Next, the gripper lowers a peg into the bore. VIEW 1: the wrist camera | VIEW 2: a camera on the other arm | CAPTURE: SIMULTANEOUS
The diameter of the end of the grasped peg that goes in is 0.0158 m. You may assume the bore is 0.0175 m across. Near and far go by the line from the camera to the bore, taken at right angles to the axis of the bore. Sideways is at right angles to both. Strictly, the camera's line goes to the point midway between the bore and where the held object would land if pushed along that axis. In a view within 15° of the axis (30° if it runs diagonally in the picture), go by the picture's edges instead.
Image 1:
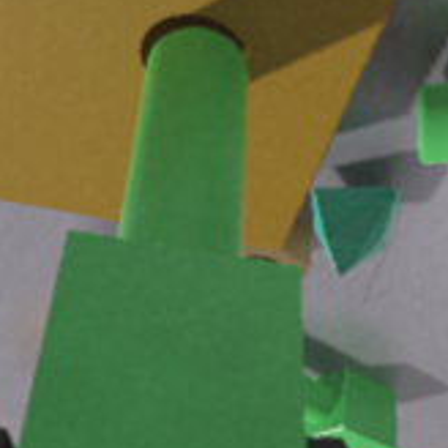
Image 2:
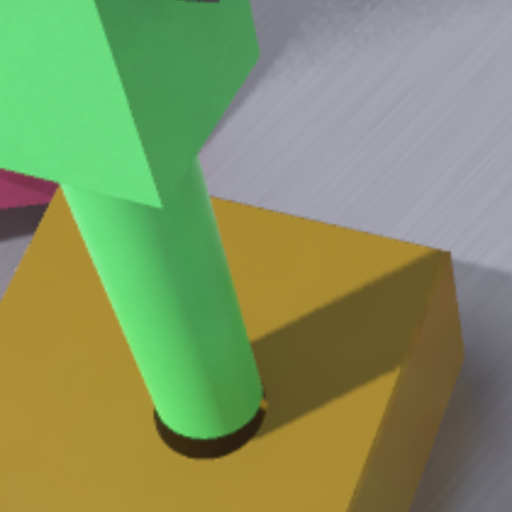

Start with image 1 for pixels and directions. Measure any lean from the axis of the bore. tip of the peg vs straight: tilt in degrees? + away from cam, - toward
+10°
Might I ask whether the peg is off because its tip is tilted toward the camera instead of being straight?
No
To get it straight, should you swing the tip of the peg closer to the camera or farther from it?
closer
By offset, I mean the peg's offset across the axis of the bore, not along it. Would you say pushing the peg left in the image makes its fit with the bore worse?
No
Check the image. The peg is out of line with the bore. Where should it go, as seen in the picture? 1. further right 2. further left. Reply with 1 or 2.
2
